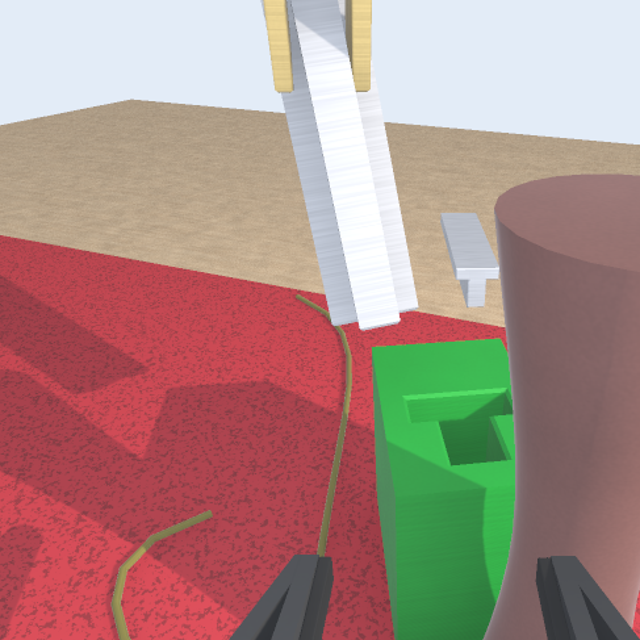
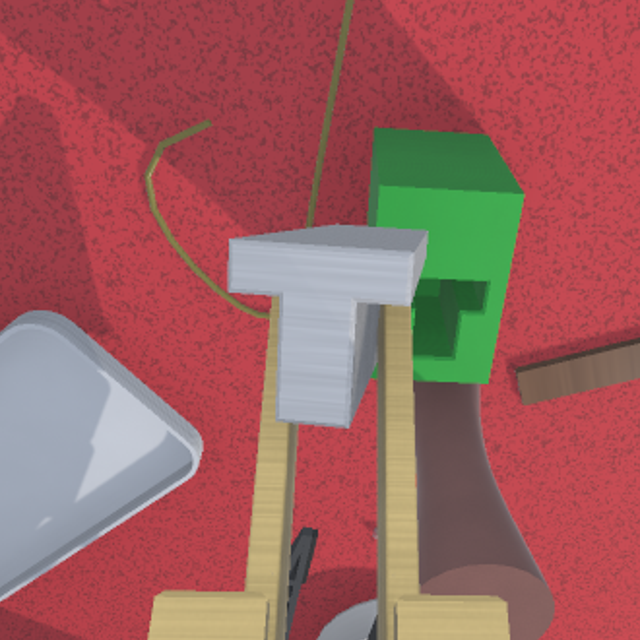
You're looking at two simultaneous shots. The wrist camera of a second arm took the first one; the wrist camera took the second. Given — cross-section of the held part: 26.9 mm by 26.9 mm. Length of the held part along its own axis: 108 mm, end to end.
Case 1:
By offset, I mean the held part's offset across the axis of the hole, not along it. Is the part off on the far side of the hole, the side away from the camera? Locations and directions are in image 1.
Yes

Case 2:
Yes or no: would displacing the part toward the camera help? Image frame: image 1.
Yes

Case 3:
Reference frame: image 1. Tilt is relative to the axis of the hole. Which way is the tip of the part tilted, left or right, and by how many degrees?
Right, 11.2 degrees

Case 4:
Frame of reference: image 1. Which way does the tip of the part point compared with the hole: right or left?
Right

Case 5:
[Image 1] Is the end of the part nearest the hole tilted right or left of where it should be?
right

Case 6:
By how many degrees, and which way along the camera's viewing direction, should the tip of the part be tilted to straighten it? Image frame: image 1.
18.8° away from the camera

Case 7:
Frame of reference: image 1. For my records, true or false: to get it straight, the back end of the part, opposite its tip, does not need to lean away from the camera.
True

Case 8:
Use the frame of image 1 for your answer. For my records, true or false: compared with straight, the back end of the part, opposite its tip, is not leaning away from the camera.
False

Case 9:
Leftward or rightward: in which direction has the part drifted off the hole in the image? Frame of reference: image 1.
Leftward

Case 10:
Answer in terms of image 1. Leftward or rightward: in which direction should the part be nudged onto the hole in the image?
Rightward
